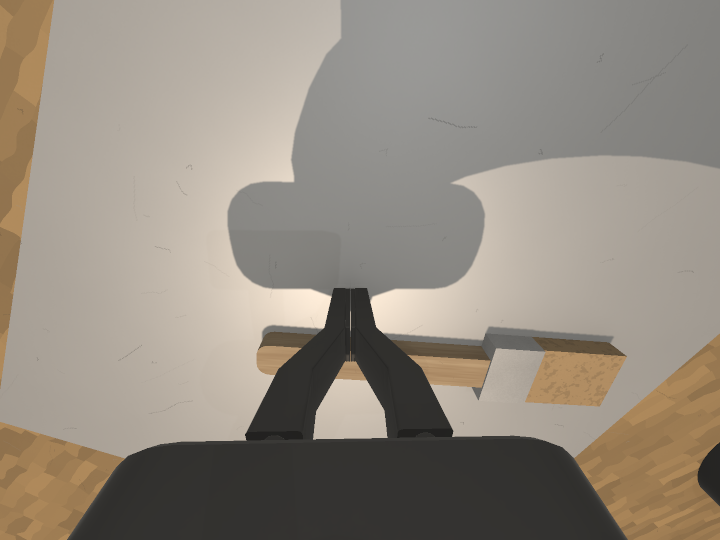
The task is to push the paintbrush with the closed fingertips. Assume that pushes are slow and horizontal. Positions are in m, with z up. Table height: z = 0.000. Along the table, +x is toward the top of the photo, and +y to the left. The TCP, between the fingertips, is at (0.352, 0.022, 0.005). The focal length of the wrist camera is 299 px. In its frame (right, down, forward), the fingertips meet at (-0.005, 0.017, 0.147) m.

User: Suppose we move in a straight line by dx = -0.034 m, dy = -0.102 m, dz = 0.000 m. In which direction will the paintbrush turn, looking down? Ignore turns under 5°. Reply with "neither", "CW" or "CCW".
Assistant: CW
